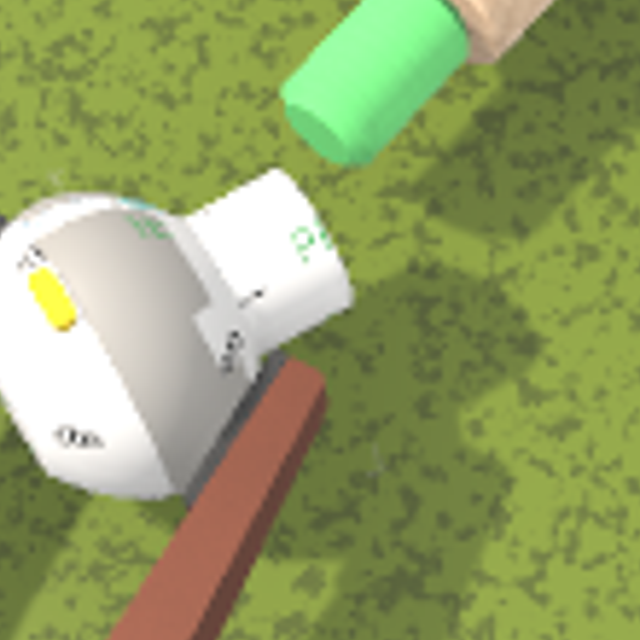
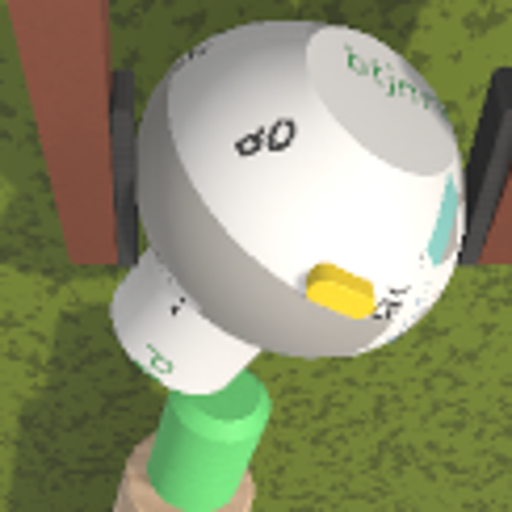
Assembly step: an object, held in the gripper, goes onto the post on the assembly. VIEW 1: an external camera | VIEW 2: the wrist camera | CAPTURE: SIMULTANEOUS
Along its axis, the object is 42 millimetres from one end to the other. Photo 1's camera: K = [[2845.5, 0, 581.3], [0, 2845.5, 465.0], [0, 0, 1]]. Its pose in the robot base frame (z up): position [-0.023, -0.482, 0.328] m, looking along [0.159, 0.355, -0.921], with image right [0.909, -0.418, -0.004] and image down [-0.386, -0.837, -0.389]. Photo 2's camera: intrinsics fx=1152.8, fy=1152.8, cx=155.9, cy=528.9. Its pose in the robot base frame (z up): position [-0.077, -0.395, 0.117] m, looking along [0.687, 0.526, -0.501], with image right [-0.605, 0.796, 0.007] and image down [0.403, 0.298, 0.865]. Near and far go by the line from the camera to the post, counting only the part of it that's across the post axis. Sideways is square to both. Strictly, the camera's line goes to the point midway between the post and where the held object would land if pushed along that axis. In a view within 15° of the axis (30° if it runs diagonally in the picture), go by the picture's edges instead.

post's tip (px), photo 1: [316, 134]
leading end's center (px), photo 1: [314, 236]
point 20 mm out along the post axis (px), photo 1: [210, 248]
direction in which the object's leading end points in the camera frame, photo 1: [0.84, -0.49, 0.21]
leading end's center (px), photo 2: [175, 333]
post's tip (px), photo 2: [224, 390]
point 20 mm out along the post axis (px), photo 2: [260, 293]
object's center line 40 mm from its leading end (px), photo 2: [372, 111]
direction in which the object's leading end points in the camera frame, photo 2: [-0.49, 0.44, 0.75]
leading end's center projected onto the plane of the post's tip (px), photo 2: [160, 384]
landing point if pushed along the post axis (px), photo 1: [372, 173]

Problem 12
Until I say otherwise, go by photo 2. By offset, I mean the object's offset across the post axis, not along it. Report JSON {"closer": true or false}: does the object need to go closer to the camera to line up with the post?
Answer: {"closer": false}

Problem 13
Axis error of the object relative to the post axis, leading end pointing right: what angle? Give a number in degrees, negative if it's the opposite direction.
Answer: -19

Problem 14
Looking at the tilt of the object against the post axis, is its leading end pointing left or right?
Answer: left

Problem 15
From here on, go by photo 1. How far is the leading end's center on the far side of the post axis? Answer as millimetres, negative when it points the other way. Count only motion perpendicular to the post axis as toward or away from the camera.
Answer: -3.6

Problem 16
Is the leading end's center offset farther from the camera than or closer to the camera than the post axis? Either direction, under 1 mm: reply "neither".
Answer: closer

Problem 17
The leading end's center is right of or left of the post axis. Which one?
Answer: right

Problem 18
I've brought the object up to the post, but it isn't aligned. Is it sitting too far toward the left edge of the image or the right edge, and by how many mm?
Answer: The right edge, 8.2 mm
